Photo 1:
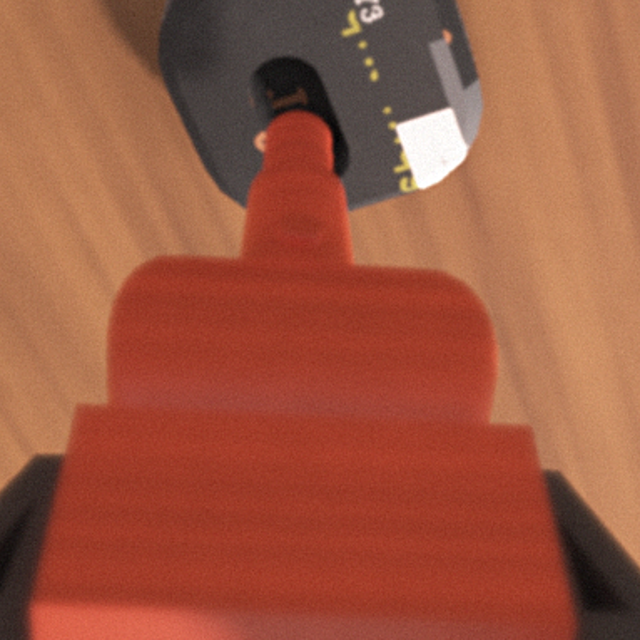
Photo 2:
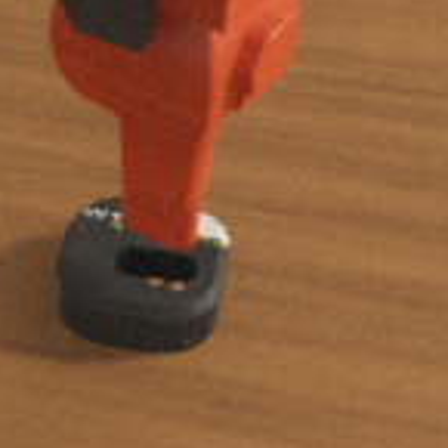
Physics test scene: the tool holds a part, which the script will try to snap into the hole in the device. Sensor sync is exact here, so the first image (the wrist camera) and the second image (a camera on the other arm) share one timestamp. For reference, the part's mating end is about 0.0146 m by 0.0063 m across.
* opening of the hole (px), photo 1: (300, 124)
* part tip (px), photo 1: (295, 174)
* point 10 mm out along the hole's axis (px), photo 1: (300, 173)
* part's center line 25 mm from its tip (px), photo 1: (293, 334)
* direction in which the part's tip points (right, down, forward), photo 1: [-0.02, -0.55, 0.83]
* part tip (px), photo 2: (158, 229)
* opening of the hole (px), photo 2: (155, 264)
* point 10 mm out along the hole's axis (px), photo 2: (158, 224)
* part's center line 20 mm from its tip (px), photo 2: (166, 138)
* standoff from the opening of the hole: 9 mm
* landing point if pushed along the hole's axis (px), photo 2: (155, 266)
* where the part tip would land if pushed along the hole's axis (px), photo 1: (295, 127)
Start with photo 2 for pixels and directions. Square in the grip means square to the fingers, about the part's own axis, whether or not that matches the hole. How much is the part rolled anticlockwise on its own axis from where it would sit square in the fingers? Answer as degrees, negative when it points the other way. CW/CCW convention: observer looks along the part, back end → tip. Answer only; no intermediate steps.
-2
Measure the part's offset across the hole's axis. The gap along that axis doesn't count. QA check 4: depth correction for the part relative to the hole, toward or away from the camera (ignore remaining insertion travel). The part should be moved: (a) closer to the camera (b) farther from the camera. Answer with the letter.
b
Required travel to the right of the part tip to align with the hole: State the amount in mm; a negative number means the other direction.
0
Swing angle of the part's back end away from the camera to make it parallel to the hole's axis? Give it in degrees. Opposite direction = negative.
0
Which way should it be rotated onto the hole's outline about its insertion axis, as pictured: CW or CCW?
CCW
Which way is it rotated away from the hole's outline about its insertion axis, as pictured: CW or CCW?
CW
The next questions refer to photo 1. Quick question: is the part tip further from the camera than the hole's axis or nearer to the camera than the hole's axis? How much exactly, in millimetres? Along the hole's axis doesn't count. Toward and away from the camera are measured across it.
0 mm
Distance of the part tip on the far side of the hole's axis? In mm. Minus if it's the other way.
0
